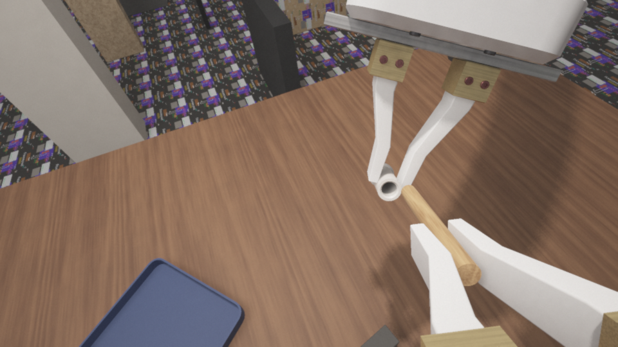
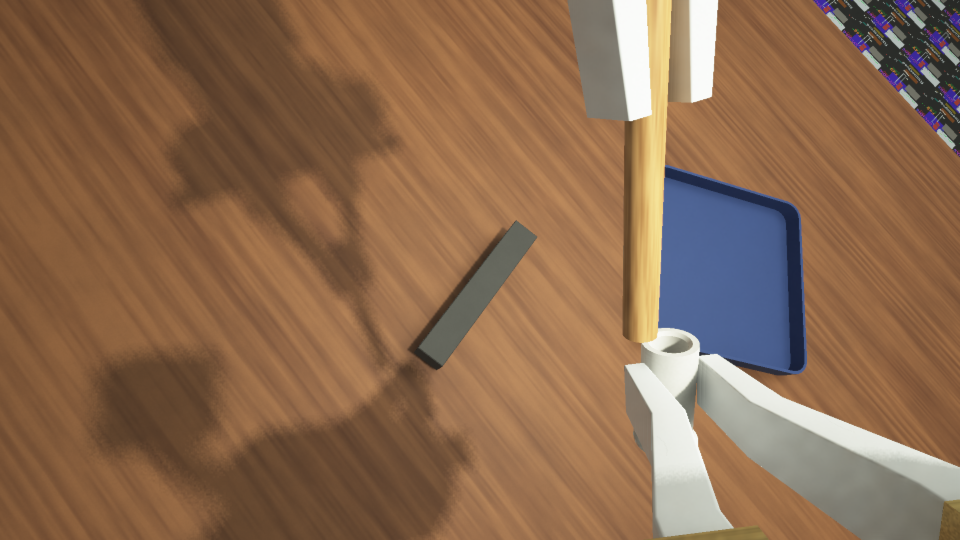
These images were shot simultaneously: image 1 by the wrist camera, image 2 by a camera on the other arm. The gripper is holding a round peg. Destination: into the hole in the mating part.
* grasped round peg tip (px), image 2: [639, 333]
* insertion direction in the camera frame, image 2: [0.10, 0.92, 0.38]
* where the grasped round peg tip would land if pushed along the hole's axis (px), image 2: [639, 352]
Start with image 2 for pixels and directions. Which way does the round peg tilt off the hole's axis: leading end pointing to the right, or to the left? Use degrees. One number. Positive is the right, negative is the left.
0
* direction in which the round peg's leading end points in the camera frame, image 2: [0.10, 0.92, 0.38]
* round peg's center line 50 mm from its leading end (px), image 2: [645, 120]
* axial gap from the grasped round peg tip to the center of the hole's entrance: 5.2 mm
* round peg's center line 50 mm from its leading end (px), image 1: [437, 232]
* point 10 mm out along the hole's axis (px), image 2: [671, 306]
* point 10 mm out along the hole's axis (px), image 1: [392, 195]
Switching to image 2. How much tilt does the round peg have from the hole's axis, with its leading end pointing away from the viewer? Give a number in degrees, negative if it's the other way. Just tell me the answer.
0
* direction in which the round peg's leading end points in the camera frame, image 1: [0.06, -0.28, 0.96]
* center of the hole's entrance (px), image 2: [670, 341]
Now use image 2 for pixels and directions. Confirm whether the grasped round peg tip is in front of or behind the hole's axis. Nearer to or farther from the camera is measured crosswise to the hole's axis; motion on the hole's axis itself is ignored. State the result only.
in front
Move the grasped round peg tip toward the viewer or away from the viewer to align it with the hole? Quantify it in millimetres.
away, 6.2 mm
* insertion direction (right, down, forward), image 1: [0.06, -0.28, 0.96]
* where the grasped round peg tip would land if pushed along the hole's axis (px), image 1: [406, 188]
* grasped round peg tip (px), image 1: [408, 191]
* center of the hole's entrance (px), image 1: [389, 189]
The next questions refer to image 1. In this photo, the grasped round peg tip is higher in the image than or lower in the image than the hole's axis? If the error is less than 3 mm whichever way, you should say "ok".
ok
